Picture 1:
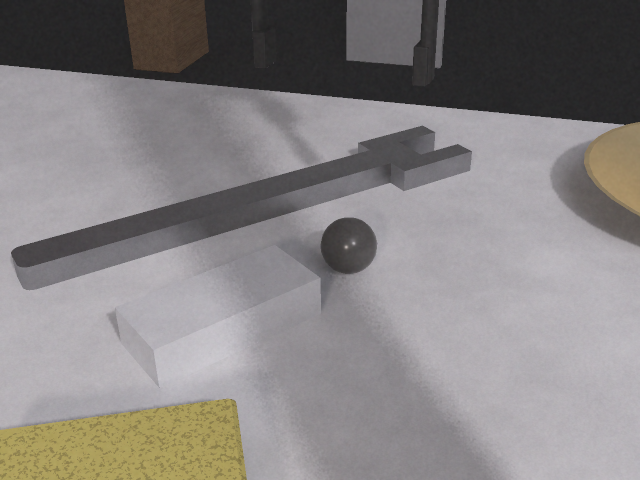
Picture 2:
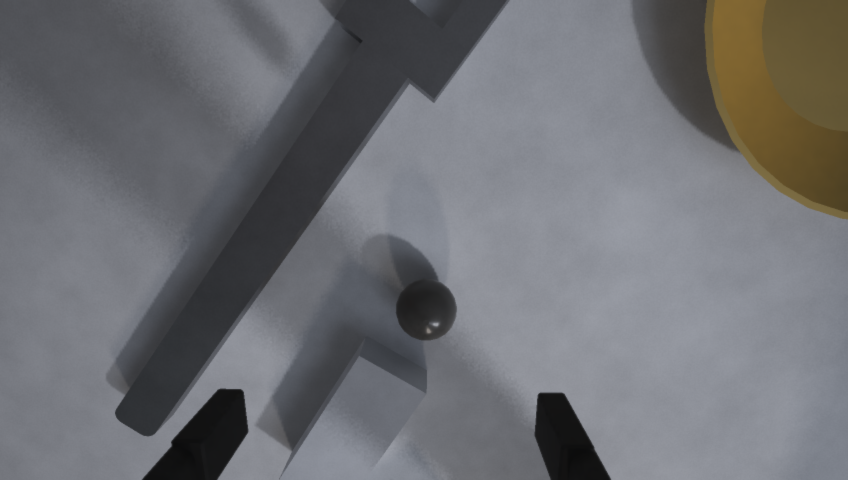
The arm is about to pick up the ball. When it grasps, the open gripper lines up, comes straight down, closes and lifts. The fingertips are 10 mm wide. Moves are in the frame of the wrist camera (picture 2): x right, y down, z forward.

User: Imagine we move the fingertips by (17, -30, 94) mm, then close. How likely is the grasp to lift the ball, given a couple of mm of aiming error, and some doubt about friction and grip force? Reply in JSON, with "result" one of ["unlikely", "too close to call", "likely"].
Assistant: {"result": "unlikely"}

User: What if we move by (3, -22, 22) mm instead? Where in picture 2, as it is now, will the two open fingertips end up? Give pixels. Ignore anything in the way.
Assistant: (290, 309) and (525, 311)

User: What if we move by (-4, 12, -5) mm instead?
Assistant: (222, 469) and (526, 474)

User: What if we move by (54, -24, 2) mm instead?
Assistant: (457, 316) and (741, 318)

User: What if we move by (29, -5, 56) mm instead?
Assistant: (383, 334) and (565, 336)

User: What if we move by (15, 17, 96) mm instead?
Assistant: (365, 359) and (509, 360)

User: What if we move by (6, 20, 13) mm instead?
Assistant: (289, 459) and (543, 463)

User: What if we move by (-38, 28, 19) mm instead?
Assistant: (149, 474) and (389, 478)

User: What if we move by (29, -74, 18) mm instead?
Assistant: (371, 138) and (614, 138)
